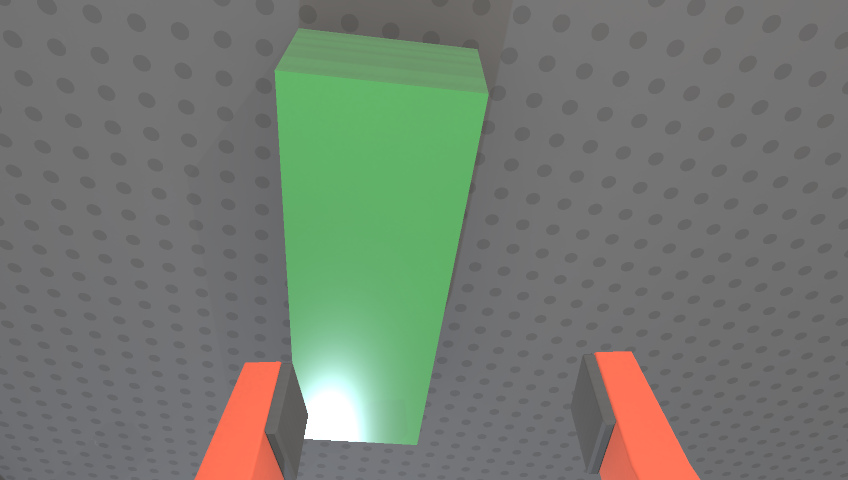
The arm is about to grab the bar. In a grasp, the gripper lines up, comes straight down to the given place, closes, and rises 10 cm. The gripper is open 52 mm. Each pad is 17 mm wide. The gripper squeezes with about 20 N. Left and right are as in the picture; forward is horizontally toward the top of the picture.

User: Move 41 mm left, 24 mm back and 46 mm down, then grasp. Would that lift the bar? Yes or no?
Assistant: No
